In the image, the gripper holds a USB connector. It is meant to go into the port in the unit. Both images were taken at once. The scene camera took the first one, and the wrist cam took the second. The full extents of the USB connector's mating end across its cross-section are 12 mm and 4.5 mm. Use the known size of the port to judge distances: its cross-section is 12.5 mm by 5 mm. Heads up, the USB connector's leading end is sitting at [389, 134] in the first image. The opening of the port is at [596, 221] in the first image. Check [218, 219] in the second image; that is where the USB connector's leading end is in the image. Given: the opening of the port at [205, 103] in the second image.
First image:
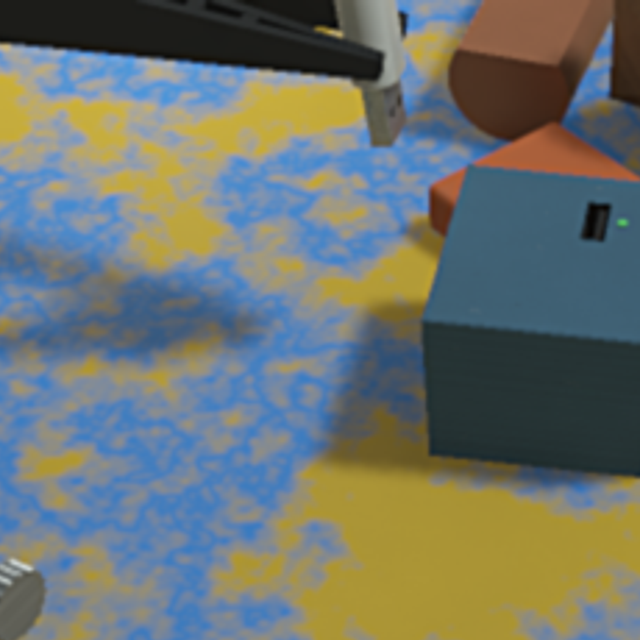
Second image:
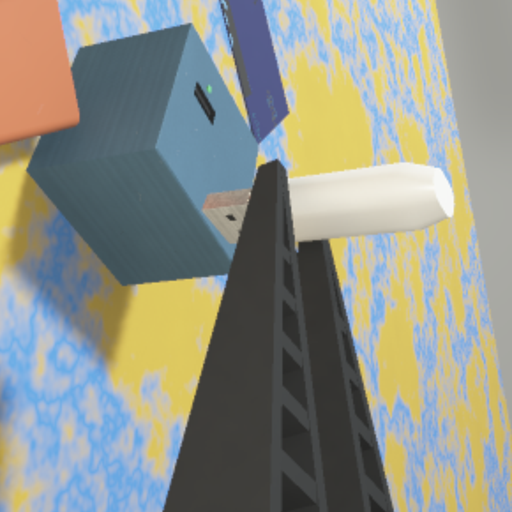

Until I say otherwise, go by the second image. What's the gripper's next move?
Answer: Swing the USB connector's back end 12° away from the camera, pivoting on its tip. Shift the USB connector 27.2 mm up in the image and 31.8 mm away from the camera. Then slide it straight in.
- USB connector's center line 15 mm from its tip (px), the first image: [376, 61]
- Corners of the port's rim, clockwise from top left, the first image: [587, 201], [612, 204], [604, 242], [579, 239]
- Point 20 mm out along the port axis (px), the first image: [597, 135]
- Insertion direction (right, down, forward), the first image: [-0.03, 0.65, 0.76]
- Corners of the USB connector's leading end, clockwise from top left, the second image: [207, 193], [235, 227], [229, 244], [200, 210]
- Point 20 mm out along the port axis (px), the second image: [276, 90]
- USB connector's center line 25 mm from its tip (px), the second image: [320, 207]
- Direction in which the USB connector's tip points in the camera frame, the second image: [-0.84, 0.20, 0.50]
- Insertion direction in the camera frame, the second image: [-0.93, 0.19, 0.32]
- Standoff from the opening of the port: 12.8 mm
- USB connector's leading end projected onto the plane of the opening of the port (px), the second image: [165, 226]
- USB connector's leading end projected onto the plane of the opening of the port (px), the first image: [393, 188]

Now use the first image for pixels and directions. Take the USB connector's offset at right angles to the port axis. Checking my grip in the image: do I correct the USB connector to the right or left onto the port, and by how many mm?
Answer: Right, 40.2 mm

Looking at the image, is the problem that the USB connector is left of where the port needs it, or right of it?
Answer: It's left of it.
